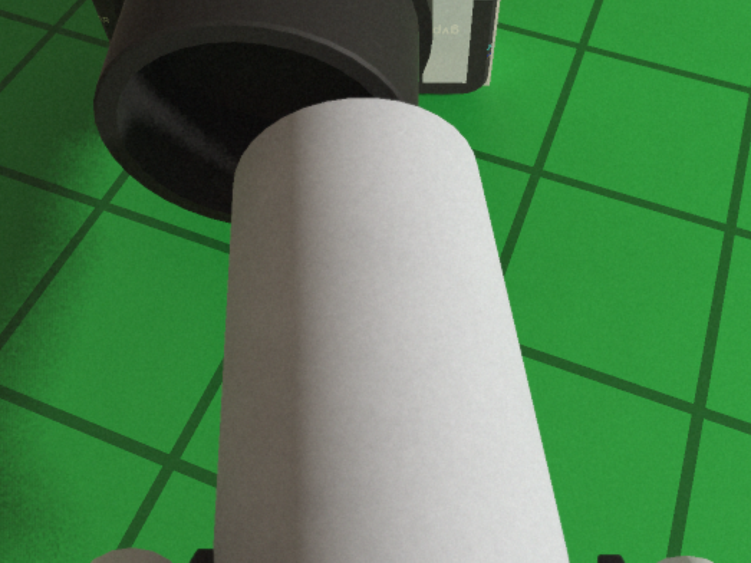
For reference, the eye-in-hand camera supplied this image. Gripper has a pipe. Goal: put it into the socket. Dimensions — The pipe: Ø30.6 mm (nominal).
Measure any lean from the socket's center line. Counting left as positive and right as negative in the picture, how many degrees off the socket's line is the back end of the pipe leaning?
-6°

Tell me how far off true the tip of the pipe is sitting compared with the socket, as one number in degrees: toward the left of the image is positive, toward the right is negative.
6°

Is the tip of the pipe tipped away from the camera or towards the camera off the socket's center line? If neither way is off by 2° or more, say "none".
away
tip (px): (357, 191)
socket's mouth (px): (259, 143)
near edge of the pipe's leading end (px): (373, 98)
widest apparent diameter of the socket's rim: 282 px
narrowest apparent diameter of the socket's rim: 172 px
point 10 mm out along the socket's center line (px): (249, 206)
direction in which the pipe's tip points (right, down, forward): [-0.11, -0.74, 0.66]
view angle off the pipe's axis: 48°
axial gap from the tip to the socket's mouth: 7.0 mm
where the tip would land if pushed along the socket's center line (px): (360, 148)
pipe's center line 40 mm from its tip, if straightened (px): (336, 527)
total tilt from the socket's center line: 9°
